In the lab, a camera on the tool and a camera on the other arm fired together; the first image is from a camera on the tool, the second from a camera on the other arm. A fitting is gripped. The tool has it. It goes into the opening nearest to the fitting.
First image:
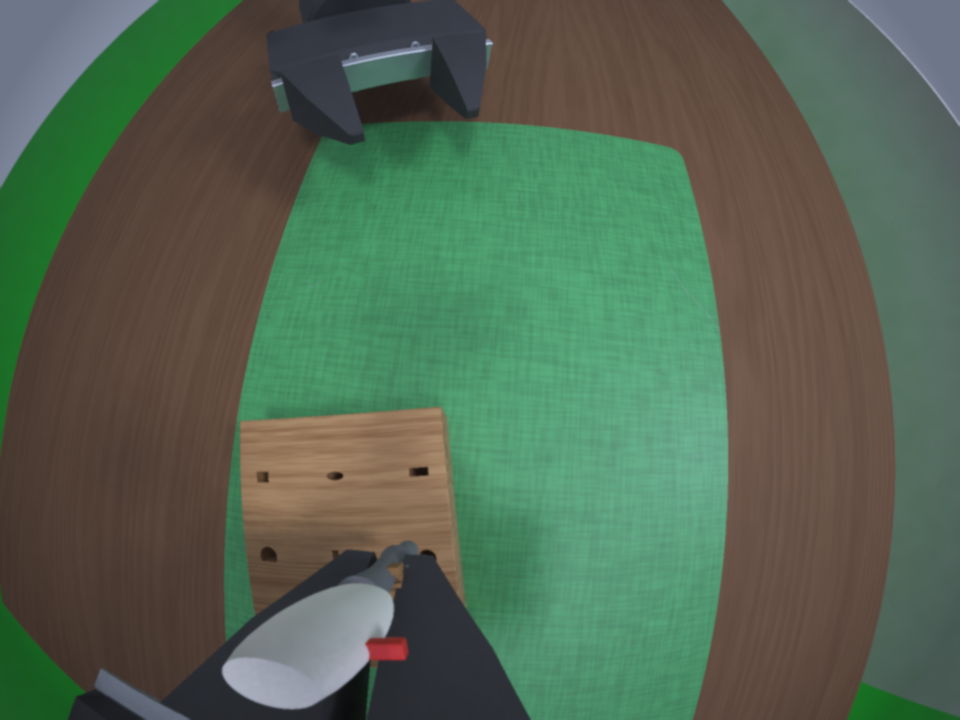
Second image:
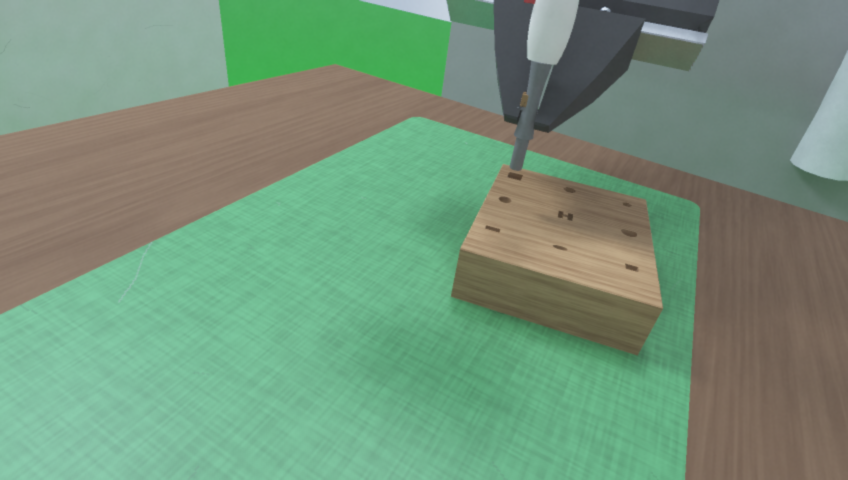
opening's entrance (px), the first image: [427, 558]
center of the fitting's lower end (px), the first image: [408, 549]
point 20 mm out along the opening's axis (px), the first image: [418, 571]
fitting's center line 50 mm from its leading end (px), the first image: [360, 597]
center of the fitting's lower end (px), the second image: [515, 168]
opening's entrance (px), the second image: [505, 199]
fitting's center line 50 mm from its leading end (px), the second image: [541, 63]
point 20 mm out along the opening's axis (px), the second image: [513, 165]
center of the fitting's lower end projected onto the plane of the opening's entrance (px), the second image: [505, 207]
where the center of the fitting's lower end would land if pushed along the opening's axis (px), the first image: [419, 538]

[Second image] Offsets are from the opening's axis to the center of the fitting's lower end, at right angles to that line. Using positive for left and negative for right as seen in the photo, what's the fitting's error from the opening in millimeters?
-1 mm

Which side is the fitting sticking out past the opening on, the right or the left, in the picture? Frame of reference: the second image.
right

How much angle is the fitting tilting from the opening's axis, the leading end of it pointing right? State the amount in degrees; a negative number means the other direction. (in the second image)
0

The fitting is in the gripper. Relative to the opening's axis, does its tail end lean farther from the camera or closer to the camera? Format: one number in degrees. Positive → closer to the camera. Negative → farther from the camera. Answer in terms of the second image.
0

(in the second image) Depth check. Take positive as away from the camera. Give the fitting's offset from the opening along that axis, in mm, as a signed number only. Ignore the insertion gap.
-8

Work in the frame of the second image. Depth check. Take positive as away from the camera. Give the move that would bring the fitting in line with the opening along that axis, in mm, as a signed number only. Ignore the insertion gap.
+8

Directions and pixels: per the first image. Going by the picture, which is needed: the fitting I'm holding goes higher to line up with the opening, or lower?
lower

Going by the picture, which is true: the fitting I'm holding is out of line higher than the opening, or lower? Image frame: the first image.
higher

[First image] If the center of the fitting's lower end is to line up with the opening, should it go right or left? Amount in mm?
right, 3 mm

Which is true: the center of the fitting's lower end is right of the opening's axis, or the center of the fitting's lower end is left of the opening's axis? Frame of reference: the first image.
left

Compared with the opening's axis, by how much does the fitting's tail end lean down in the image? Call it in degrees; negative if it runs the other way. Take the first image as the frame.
0

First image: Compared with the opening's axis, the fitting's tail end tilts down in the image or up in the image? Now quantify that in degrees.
0 degrees
